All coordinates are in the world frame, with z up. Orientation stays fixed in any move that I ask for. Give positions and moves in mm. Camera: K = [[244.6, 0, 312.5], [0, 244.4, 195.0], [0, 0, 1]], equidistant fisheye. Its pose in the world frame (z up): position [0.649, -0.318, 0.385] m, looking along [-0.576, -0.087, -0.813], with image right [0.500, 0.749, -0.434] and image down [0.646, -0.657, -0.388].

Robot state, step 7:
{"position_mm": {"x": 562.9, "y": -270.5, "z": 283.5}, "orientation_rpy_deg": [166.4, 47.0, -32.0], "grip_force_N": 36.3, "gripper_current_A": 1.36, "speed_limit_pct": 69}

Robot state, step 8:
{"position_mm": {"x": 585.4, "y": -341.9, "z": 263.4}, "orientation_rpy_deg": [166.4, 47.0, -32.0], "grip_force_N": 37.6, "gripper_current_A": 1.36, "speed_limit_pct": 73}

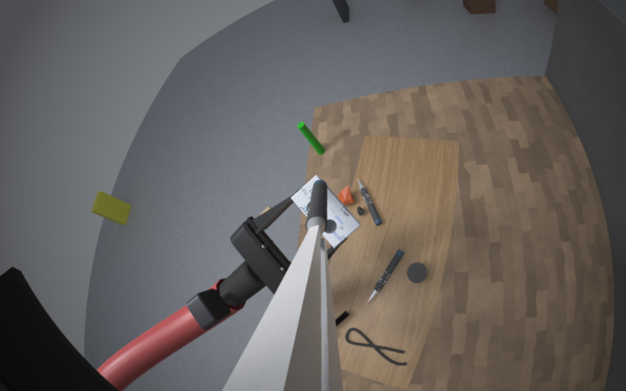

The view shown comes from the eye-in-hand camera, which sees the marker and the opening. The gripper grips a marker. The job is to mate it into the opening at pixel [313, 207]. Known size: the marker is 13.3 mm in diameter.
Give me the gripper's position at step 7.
{"x": 562.9, "y": -270.5, "z": 283.5}
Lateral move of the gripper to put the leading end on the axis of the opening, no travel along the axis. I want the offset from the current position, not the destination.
{"x": 8.9, "y": -19.1, "z": -4.9}
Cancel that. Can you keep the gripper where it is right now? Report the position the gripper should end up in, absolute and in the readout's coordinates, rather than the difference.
{"x": 585.4, "y": -341.9, "z": 263.4}
